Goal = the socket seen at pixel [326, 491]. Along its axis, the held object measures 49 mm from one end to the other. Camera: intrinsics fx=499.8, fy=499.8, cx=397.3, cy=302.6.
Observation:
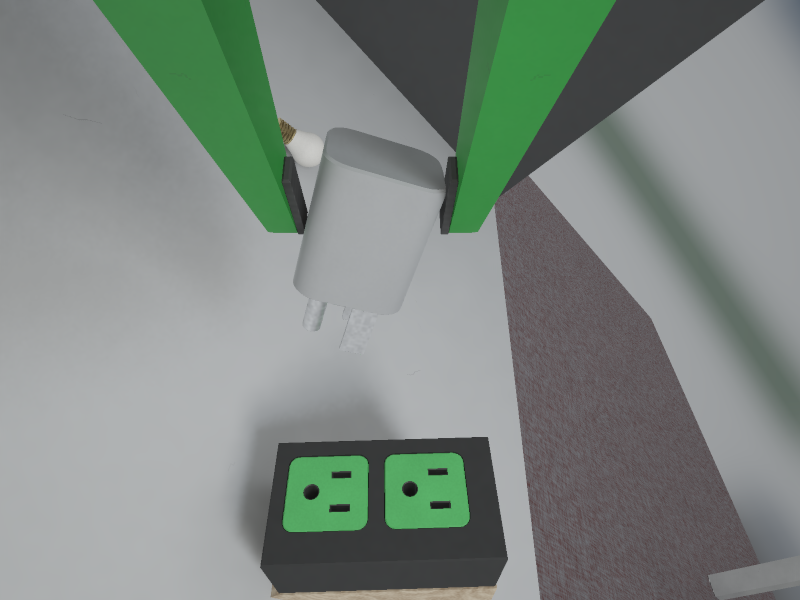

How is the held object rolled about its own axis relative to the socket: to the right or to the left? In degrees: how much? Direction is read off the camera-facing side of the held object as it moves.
Left, 0.7°
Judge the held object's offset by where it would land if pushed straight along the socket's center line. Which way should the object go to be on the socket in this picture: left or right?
left
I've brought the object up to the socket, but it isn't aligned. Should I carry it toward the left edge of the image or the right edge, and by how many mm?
The left edge, 12 mm
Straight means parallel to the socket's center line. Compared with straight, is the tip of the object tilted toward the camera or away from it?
The tip is tilted 5.6° toward the camera.
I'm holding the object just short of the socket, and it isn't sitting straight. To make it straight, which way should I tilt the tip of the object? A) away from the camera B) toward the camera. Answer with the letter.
A
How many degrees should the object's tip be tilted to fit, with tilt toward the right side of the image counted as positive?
20.7°
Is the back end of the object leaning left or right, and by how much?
Right, 20.7°
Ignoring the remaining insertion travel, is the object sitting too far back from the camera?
Yes.
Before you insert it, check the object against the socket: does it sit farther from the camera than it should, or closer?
Farther
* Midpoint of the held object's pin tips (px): (333, 331)
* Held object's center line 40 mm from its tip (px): (375, 195)
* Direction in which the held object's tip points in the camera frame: [-0.30, 0.77, 0.56]
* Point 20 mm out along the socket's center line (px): (320, 468)
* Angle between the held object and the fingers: 34.7°
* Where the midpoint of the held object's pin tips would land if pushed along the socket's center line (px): (356, 471)
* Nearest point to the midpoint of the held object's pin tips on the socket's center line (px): (288, 355)
